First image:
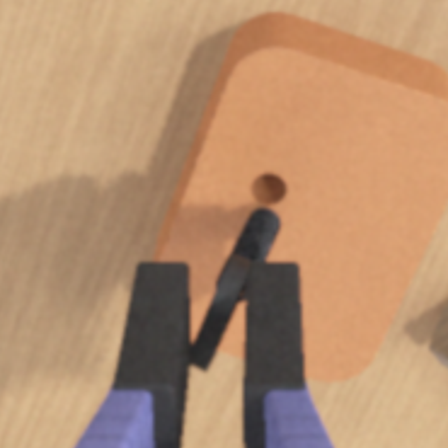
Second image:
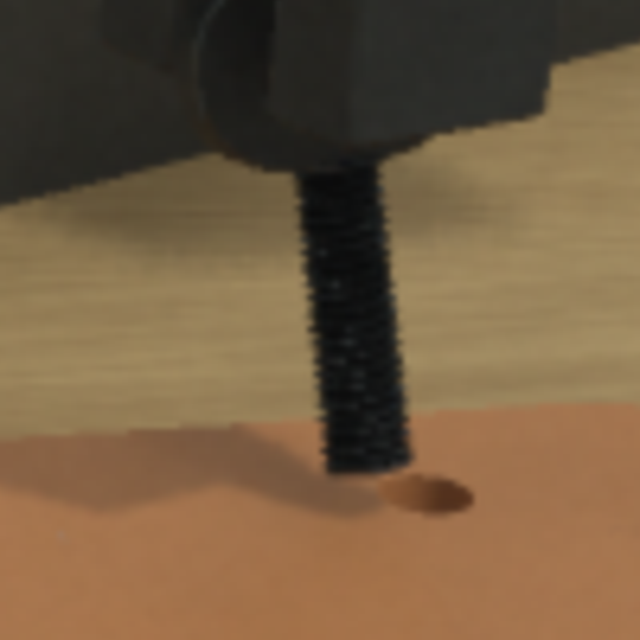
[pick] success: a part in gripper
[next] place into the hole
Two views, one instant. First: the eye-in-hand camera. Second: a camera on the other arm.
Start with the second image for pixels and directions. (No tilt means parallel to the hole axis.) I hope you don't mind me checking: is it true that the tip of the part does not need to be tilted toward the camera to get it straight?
Yes
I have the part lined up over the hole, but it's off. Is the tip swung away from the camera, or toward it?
Toward the camera.
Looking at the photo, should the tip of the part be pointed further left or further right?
It should be pointed further left.
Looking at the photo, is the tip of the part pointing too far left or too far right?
It's pointing too far right.
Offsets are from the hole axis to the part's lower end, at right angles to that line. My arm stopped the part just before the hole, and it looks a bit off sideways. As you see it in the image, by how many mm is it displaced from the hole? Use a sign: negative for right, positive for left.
+3.7 mm
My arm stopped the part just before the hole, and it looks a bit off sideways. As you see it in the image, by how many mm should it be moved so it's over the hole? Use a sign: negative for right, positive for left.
-3.7 mm
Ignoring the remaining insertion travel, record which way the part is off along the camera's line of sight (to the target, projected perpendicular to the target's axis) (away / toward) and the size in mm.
Toward, 2.9 mm
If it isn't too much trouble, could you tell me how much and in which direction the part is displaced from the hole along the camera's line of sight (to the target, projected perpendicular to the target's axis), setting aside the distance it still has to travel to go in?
2.9 mm toward the camera
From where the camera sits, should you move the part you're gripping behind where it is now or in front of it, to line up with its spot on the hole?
Behind
